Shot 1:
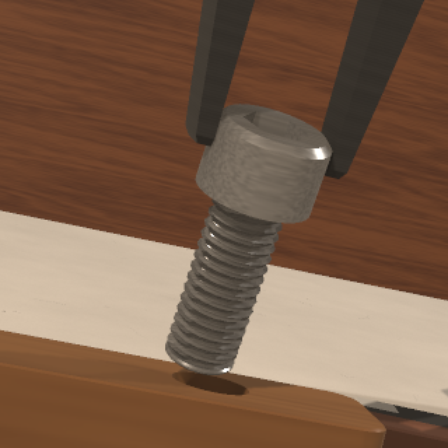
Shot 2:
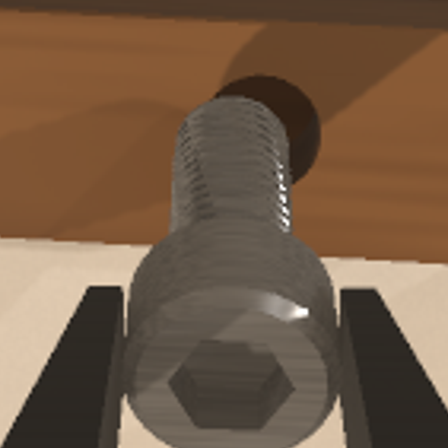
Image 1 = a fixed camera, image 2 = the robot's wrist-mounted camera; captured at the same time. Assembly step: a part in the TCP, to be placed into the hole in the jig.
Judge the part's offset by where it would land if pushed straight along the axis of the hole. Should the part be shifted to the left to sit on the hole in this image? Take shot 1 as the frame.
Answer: No
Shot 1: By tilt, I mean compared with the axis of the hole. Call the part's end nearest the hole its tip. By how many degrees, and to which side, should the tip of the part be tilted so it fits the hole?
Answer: 5° to the right
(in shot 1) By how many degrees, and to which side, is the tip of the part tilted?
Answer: 5° to the left
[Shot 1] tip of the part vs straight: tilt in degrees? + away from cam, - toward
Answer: +16°
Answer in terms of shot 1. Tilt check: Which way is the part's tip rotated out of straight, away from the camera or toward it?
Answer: The tip is rotated 16° away from the camera.
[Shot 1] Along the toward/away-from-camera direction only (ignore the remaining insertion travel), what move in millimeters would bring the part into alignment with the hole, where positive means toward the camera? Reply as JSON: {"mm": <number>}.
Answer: {"mm": -1}
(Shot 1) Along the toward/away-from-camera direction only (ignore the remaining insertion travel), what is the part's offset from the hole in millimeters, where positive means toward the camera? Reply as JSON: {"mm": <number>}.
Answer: {"mm": 1}
